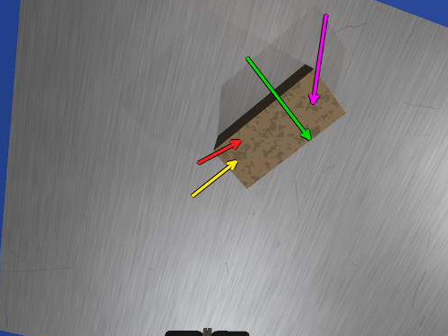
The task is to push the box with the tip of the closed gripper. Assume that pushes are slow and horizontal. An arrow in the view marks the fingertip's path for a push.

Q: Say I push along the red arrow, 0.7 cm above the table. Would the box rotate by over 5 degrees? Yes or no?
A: No
